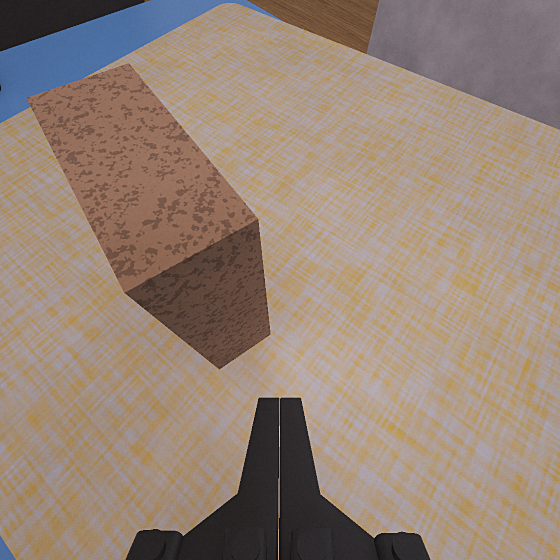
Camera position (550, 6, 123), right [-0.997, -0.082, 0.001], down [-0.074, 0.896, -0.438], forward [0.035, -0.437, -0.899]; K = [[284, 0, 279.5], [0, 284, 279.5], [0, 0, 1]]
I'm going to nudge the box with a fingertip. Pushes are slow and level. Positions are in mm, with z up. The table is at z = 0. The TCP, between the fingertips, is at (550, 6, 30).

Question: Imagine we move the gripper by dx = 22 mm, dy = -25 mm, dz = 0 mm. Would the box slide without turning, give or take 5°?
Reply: Yes.

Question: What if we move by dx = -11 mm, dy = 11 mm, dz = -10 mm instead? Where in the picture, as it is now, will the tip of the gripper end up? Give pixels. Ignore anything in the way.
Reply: (311, 461)

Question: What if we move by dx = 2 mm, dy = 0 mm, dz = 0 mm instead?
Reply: (272, 417)

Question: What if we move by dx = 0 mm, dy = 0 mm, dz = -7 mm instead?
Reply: (279, 417)

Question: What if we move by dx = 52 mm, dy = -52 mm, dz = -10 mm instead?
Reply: (164, 267)

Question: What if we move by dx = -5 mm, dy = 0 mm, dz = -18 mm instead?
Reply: (294, 419)

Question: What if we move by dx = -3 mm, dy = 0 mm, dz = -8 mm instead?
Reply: (287, 418)
